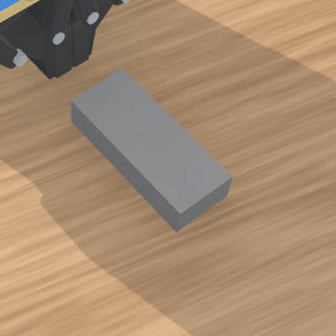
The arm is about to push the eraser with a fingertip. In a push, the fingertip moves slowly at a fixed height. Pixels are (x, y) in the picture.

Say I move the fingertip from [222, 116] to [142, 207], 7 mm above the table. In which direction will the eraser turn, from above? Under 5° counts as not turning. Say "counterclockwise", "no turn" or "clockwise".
clockwise
